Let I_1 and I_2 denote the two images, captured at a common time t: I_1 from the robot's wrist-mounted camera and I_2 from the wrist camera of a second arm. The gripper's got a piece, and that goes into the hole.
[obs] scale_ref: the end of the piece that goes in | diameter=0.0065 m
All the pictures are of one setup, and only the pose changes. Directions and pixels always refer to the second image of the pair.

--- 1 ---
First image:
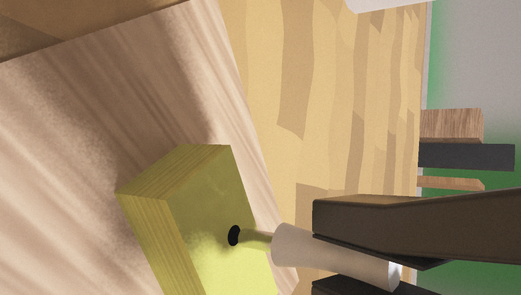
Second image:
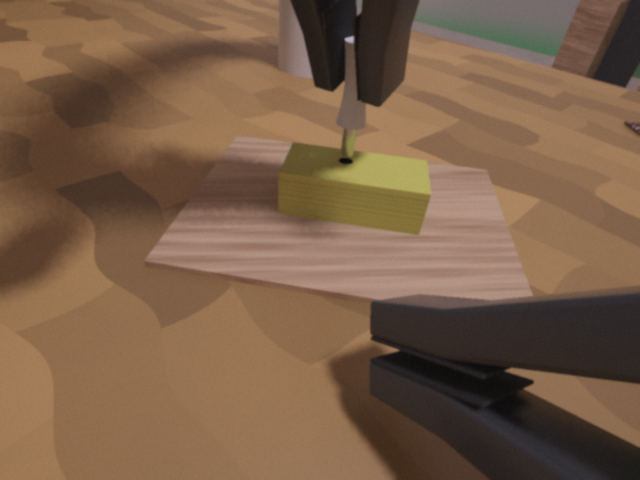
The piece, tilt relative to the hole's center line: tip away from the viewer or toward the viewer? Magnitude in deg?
0.0°
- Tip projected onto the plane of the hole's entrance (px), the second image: (345, 160)

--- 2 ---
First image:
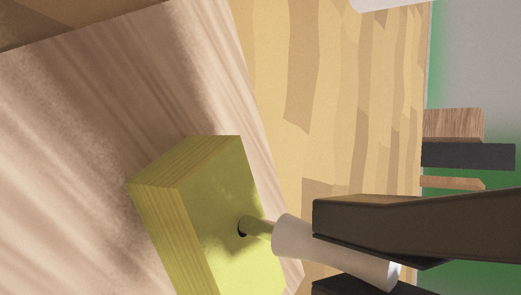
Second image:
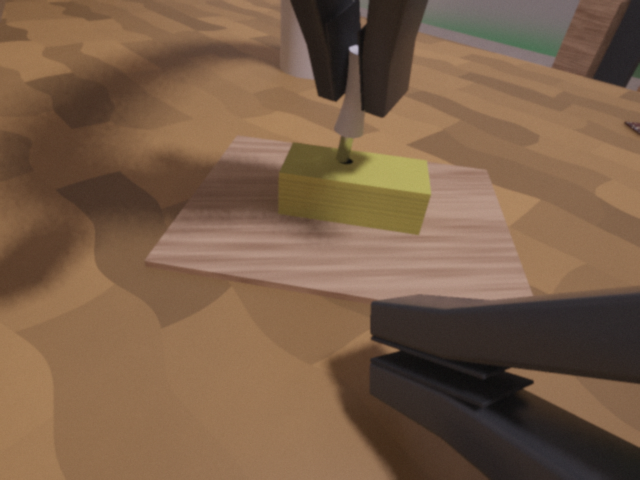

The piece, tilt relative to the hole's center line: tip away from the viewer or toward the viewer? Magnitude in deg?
3.2° away
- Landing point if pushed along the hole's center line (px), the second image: (342, 160)

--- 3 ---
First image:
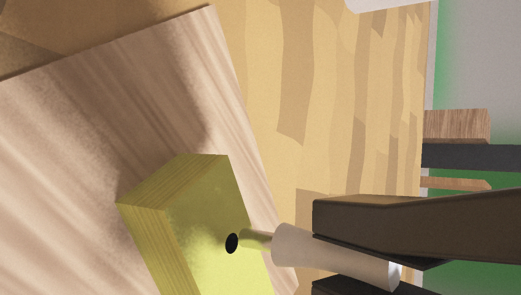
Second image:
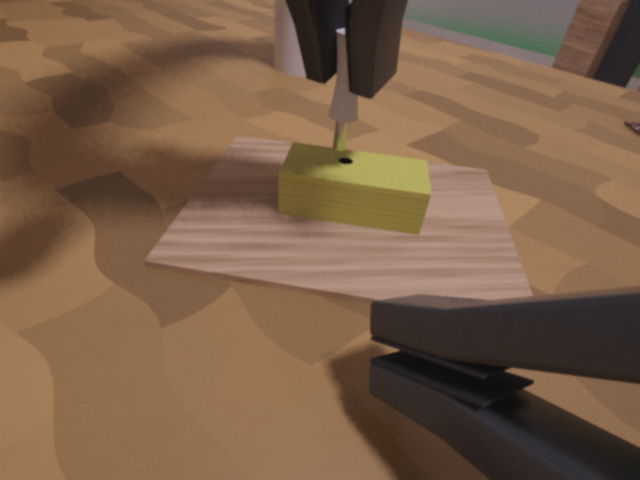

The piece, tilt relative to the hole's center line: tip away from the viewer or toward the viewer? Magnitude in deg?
0.7° toward
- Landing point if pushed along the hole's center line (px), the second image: (337, 159)

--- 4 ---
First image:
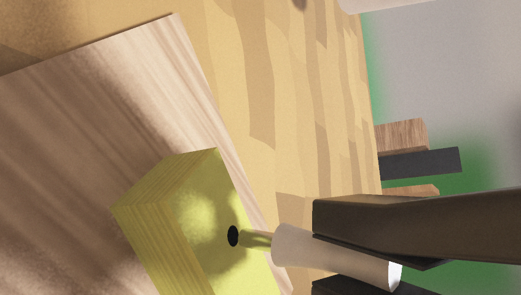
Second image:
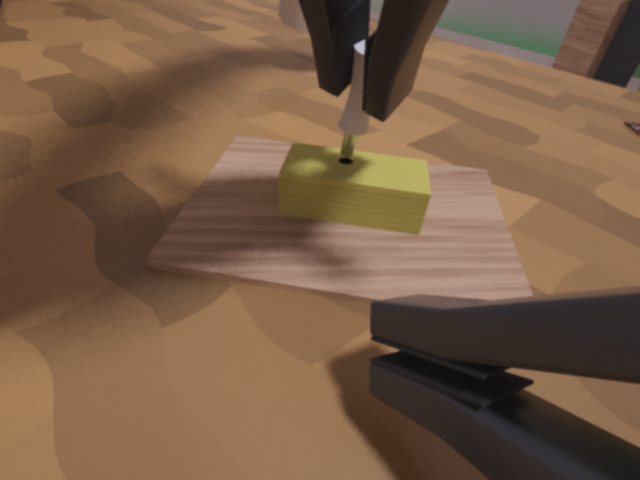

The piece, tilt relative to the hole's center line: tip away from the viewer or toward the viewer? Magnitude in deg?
10.6° away
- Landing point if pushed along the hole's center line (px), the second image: (345, 162)

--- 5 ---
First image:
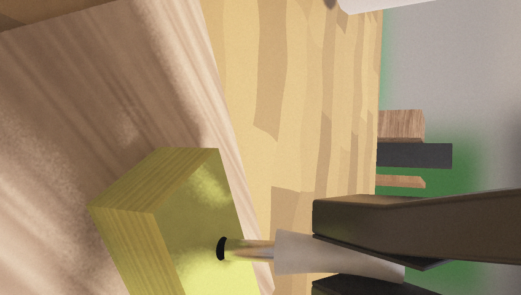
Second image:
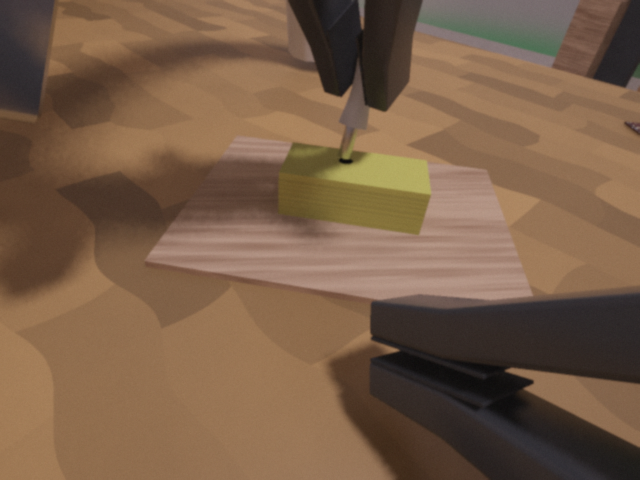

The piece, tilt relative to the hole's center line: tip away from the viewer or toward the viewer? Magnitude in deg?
15.1° toward
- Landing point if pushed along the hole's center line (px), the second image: (343, 161)

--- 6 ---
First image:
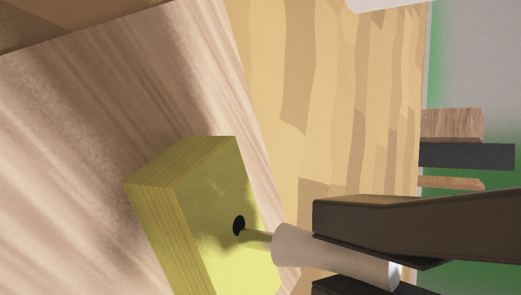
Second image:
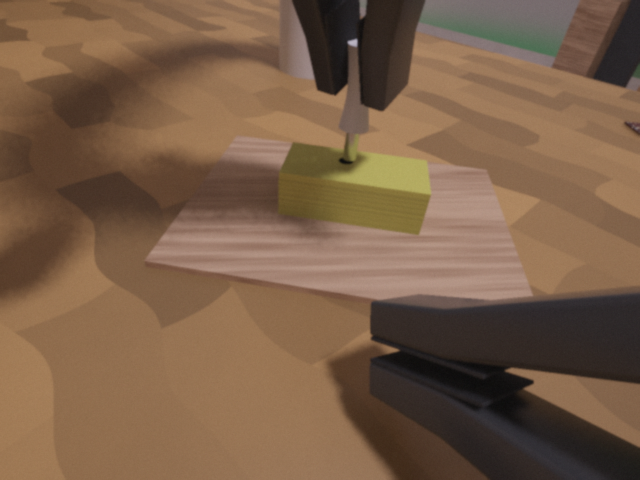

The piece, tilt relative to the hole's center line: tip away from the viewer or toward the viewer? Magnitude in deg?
0.0°
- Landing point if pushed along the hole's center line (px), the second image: (348, 164)
